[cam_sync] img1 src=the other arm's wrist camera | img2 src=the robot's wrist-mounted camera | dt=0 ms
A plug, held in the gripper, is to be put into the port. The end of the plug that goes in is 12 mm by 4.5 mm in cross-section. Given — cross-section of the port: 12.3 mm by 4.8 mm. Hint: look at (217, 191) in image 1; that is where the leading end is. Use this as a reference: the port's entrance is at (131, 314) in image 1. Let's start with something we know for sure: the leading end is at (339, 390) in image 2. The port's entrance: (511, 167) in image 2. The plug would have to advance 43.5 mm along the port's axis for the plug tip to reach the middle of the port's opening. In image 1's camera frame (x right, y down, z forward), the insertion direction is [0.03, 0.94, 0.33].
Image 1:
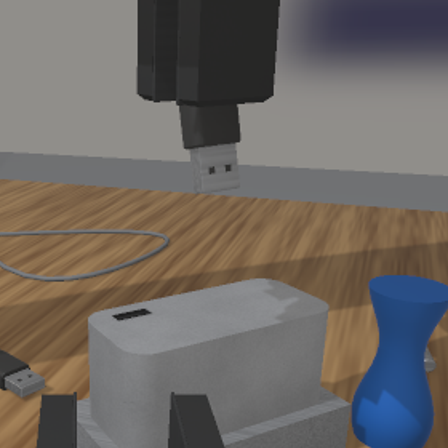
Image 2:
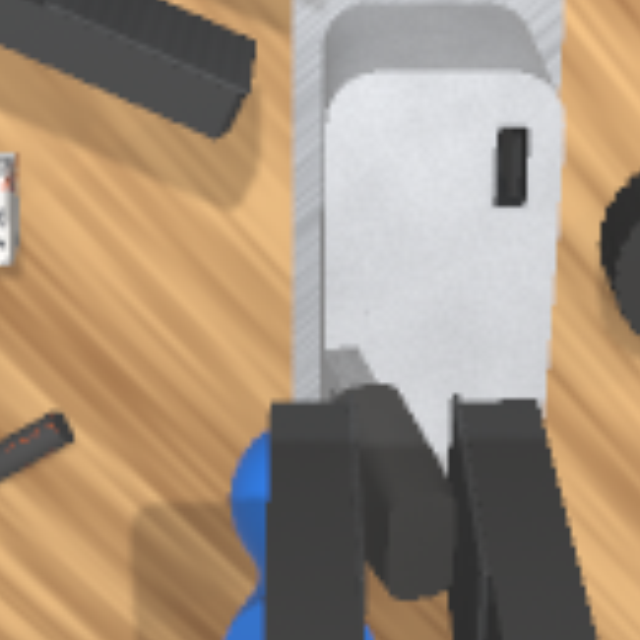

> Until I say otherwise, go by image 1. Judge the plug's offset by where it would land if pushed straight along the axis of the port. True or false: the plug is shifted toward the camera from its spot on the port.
True
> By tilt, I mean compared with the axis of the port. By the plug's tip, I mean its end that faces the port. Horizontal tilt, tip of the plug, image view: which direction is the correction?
Left
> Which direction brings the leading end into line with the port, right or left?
left
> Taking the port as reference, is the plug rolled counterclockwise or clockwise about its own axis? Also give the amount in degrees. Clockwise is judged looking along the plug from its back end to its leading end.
0°
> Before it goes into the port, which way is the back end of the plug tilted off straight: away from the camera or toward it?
The back end is tilted 10° away from the camera.
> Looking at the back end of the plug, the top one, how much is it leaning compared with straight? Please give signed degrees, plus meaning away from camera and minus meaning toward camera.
+10°
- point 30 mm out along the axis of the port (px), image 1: (132, 223)
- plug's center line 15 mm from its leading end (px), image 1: (211, 134)
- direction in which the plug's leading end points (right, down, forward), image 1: [0.13, 0.98, 0.14]
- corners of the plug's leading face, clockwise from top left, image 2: (322, 349), (357, 345), (356, 429), (321, 433)
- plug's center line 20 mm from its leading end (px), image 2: (383, 474)
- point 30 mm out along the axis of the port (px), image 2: (539, 257)
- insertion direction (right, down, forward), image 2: [0.00, -0.35, 0.94]
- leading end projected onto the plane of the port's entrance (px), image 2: (332, 240)
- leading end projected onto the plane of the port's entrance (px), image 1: (210, 338)
